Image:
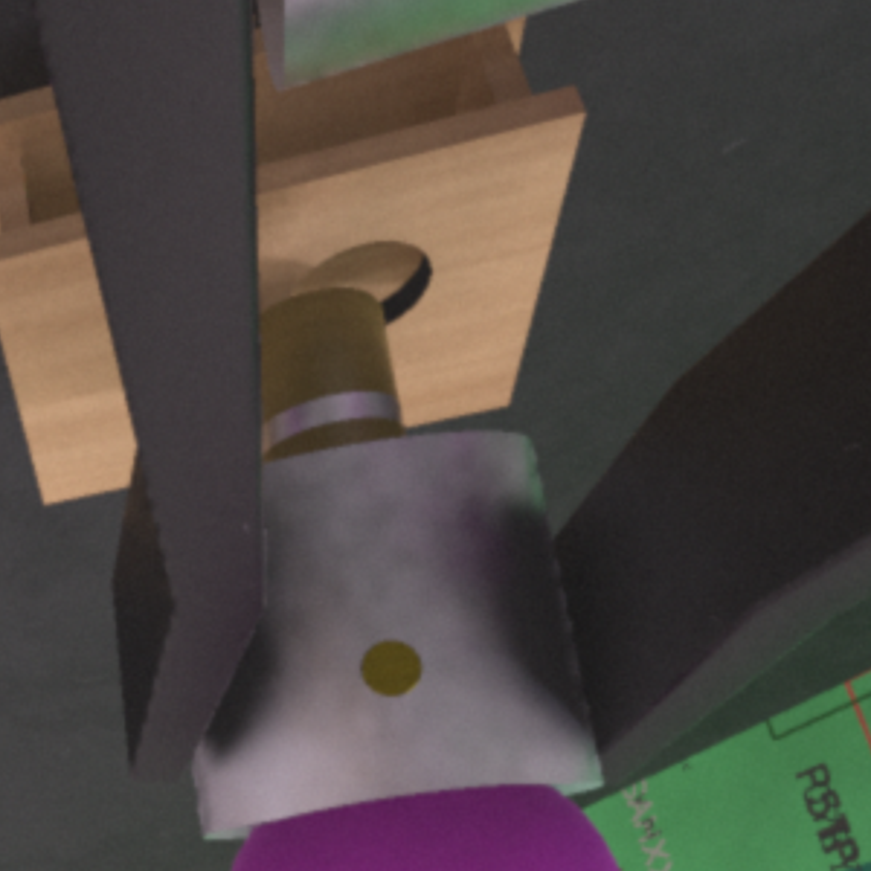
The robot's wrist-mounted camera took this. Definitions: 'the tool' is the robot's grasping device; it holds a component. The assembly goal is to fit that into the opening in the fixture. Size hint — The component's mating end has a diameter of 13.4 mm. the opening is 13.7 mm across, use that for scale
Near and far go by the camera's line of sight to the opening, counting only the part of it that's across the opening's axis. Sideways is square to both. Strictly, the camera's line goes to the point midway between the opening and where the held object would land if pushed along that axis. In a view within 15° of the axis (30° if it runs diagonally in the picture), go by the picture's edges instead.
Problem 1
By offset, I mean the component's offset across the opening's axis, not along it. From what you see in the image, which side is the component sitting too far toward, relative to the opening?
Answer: The left
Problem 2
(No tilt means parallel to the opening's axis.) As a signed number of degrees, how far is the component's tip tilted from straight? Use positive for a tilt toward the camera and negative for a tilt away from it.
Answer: +12°
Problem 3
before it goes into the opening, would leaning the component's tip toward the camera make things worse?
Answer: yes
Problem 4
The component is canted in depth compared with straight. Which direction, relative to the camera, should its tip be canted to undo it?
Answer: Away from the camera
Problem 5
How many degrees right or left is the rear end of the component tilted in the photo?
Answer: 4° left.
